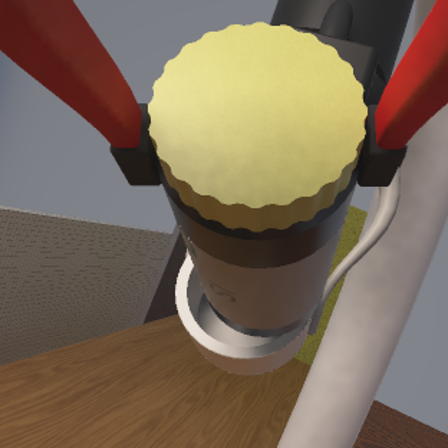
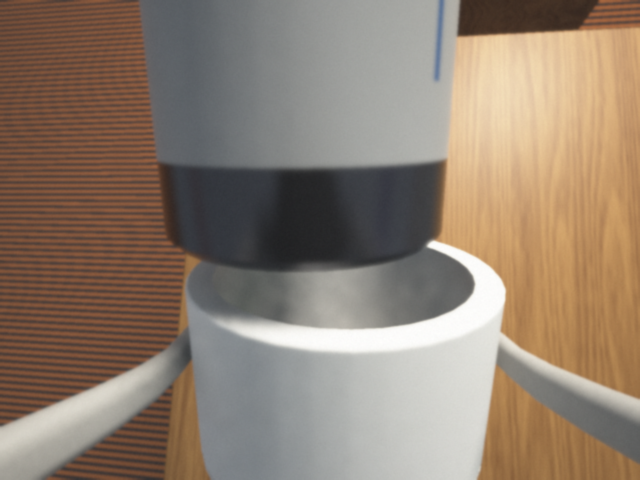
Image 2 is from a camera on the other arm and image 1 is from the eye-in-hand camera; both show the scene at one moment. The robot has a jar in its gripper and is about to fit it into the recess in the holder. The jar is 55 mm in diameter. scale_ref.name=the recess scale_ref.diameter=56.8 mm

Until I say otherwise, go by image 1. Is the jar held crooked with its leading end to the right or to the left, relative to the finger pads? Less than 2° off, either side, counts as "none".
none

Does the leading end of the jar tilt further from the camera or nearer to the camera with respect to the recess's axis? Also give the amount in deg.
Further, 1°

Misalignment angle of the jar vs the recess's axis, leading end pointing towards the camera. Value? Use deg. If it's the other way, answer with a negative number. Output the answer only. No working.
-1

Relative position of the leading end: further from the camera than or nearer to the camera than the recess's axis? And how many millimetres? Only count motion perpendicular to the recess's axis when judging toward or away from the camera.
0 mm
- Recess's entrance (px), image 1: [246, 289]
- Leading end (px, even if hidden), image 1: [264, 280]
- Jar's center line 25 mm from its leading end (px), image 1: [263, 259]
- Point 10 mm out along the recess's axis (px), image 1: [245, 281]
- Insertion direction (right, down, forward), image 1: [-0.01, 0.31, 0.95]
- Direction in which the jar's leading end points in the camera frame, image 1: [-0.01, 0.29, 0.96]
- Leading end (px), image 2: [305, 231]
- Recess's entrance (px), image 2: [341, 267]
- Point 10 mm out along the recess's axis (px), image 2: [342, 224]
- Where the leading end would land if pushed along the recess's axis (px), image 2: [305, 273]
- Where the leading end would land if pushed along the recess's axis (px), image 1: [264, 287]

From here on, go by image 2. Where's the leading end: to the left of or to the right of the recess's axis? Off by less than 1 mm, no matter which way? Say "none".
Left

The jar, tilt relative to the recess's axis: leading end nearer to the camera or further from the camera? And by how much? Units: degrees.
Nearer, 1°
